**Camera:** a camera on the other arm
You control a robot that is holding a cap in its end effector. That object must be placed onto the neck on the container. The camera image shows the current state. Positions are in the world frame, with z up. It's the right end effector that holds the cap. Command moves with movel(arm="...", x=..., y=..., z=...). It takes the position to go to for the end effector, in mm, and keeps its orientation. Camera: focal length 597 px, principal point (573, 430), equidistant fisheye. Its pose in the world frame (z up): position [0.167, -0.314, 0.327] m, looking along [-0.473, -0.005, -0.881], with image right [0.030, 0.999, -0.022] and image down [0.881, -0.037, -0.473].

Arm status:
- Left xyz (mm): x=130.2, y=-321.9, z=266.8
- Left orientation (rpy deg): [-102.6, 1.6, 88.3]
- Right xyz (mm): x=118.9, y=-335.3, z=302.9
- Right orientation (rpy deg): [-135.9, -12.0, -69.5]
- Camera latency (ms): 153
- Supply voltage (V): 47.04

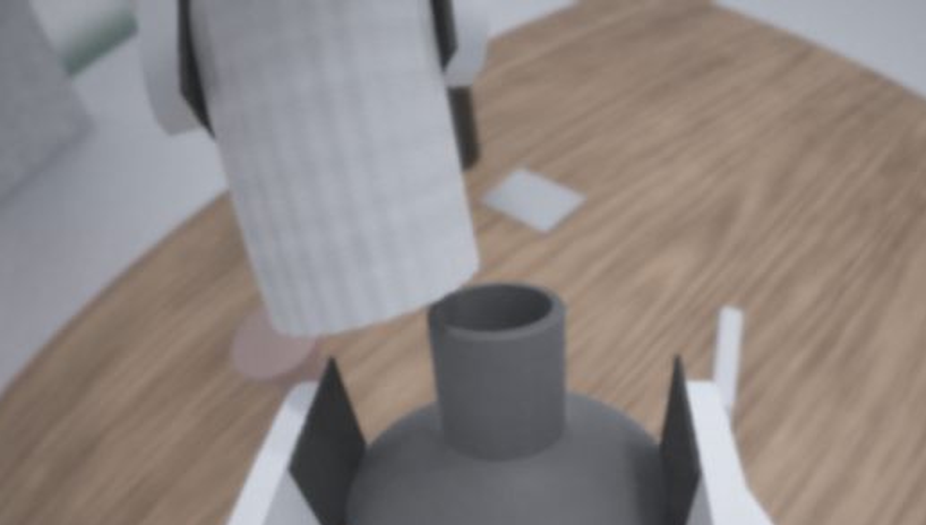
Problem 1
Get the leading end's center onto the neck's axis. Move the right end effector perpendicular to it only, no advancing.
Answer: movel(arm="right", x=115.1, y=-324.0, z=300.5)

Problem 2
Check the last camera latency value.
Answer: 153 ms

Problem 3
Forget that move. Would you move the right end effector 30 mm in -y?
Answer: movel(arm="right", x=118.9, y=-365.3, z=302.9)
